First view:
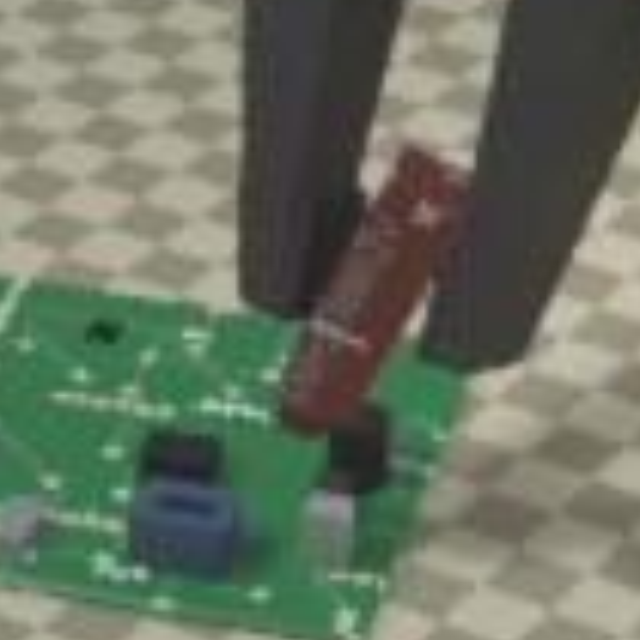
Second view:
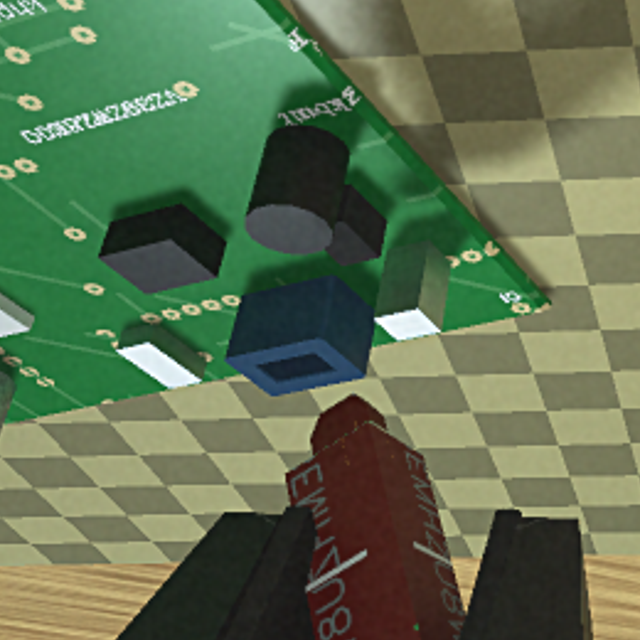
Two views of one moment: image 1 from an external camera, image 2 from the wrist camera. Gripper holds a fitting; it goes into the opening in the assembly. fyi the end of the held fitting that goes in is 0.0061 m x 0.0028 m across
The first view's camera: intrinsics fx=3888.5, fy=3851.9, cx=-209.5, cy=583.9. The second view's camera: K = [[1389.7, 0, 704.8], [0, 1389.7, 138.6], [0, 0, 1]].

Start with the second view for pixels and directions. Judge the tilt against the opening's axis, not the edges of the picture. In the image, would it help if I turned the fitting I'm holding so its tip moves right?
Yes
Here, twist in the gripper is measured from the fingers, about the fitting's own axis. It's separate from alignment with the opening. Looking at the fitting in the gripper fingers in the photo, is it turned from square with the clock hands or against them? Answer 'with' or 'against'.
against
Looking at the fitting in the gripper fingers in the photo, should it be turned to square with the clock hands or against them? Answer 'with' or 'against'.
with
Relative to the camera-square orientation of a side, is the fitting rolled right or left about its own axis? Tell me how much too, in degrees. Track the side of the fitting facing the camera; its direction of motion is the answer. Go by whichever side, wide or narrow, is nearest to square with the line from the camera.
Left, 29°
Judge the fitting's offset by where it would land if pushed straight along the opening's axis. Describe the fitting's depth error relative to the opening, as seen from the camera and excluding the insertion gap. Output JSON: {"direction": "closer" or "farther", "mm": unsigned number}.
{"direction": "closer", "mm": 10.9}
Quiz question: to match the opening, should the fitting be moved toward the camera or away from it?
Away from it
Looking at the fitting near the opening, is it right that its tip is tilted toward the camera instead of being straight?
No
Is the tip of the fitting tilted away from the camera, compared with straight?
Yes
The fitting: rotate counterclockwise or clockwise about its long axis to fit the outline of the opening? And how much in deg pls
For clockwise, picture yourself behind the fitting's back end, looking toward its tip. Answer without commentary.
Clockwise, 3°
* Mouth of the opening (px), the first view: (186, 503)
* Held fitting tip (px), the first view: (294, 429)
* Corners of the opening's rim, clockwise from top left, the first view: (161, 490), (220, 500), (212, 516), (152, 506)
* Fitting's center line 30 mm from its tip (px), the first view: (404, 236)
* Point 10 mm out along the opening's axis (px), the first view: (189, 429)
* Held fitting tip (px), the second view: (342, 406)
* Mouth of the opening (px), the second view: (295, 368)
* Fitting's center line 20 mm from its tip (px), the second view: (386, 601)
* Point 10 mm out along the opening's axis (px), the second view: (274, 460)
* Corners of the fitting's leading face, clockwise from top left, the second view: (319, 413), (353, 392), (364, 399), (331, 420)
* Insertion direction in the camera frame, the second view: [0.01, -0.78, 0.63]
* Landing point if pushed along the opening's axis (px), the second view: (358, 322)
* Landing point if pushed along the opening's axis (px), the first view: (291, 495)
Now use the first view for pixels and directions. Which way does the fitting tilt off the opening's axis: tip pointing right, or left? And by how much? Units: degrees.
Left, 20°
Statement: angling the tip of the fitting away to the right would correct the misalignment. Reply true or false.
true
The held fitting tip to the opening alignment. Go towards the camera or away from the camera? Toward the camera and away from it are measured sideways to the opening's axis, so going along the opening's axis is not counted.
Towards
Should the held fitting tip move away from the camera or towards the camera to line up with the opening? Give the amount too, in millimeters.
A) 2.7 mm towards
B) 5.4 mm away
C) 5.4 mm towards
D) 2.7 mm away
A
